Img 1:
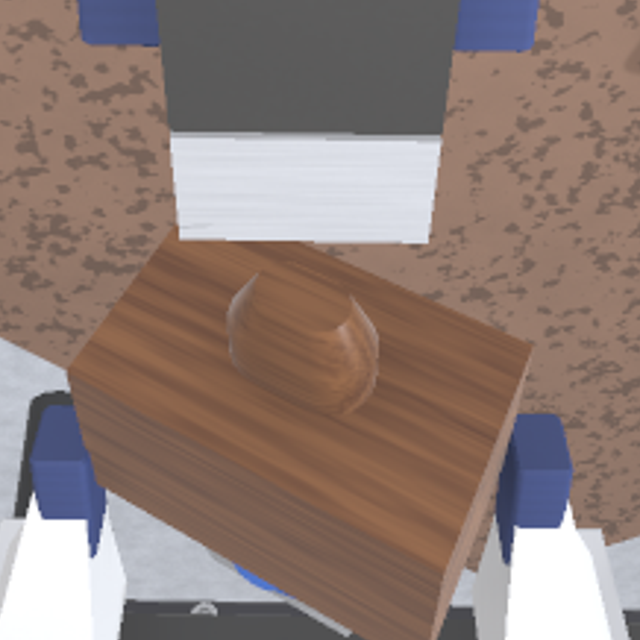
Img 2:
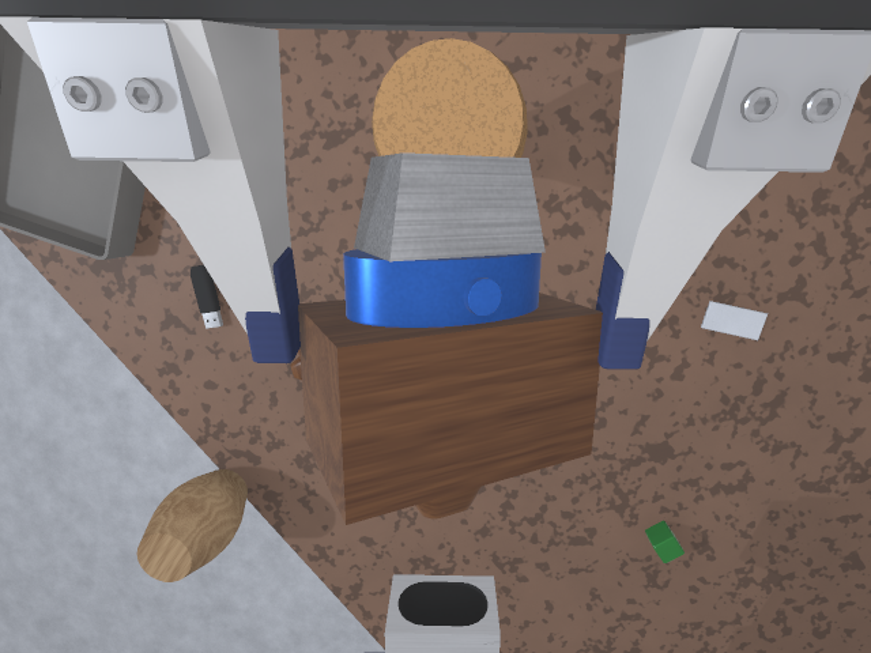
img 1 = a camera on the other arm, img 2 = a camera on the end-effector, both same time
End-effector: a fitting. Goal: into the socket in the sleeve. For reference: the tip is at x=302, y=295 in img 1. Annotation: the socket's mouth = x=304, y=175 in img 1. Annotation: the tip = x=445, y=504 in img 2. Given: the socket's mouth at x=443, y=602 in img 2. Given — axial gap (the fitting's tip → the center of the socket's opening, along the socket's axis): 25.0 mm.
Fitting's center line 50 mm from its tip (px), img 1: x=301, y=484
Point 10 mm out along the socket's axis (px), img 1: x=303, y=232
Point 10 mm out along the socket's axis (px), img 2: x=443, y=567
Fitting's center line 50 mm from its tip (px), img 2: x=447, y=284
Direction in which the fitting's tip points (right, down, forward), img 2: [-0.01, 0.96, 0.27]
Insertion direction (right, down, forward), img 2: [-0.02, 0.96, 0.27]
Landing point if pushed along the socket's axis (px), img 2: x=443, y=596
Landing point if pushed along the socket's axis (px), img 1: x=304, y=161

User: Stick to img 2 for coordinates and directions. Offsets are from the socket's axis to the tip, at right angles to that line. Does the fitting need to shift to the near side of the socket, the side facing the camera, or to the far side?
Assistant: near

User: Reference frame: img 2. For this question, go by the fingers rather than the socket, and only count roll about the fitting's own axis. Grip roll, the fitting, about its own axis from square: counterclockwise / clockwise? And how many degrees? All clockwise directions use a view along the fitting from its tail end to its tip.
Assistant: Counterclockwise, 26.9°

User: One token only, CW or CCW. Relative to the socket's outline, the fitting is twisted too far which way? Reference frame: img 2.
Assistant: CCW

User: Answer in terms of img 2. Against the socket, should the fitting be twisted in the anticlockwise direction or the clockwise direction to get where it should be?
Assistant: clockwise

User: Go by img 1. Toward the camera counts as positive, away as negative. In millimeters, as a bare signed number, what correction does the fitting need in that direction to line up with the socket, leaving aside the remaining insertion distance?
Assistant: 2

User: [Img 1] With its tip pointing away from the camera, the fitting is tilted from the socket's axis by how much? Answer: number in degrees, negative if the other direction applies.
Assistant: -0.4
